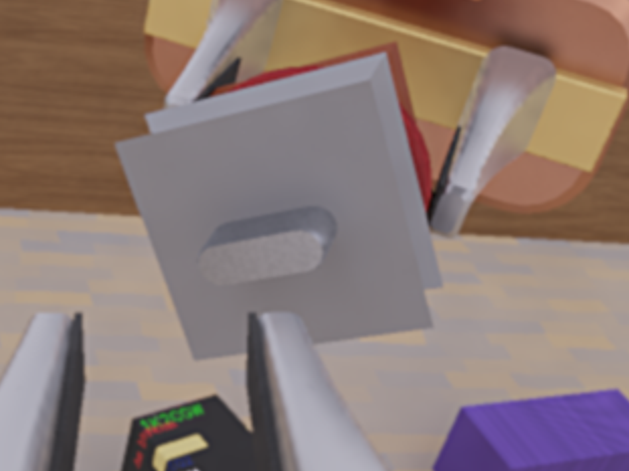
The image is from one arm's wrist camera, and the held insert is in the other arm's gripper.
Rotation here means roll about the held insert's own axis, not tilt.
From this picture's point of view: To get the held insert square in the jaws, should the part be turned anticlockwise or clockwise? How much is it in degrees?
32° clockwise
